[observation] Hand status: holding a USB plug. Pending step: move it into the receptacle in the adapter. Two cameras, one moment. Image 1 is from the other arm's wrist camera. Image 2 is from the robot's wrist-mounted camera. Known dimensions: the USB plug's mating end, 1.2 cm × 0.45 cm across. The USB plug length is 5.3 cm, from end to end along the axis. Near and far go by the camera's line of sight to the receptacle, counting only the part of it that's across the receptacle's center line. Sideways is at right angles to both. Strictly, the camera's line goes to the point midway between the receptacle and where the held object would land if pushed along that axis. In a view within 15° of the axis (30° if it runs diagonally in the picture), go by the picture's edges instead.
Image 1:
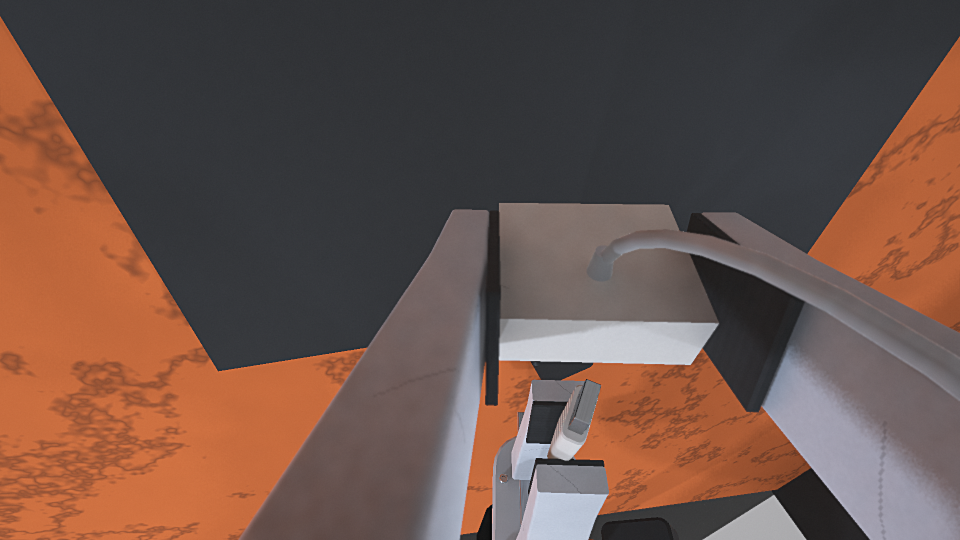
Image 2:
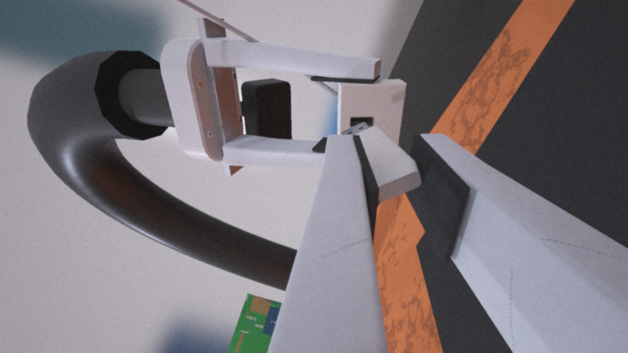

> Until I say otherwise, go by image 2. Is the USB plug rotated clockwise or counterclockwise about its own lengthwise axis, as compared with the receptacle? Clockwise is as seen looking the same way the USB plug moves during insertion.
counterclockwise

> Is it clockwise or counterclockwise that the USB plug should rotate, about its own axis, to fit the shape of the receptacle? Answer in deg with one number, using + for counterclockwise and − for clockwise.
-22

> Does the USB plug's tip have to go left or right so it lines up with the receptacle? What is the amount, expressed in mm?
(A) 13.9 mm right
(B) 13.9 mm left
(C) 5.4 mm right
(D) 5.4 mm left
C

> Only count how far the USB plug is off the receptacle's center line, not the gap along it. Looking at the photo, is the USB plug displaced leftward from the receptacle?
Yes
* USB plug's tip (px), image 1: (588, 400)
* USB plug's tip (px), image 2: (353, 130)
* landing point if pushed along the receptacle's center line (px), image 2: (348, 114)
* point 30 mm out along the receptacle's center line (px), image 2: (370, 140)
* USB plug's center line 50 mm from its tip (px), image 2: (394, 181)
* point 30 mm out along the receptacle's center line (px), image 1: (568, 378)

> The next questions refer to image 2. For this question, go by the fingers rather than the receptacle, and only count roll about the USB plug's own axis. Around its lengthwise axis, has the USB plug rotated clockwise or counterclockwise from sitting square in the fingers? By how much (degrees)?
counterclockwise, 22°
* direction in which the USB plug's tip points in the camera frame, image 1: [-0.02, -0.56, -0.83]
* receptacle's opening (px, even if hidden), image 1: (586, 317)
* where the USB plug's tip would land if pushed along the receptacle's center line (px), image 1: (609, 344)

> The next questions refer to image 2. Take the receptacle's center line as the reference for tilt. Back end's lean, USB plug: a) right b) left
a
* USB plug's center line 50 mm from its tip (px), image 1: (561, 442)
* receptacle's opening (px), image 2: (361, 121)

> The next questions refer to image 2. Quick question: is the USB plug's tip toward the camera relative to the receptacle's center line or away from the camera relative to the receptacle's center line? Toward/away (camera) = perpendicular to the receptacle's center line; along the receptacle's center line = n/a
toward

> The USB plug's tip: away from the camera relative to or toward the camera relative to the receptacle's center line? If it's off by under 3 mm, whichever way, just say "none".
toward
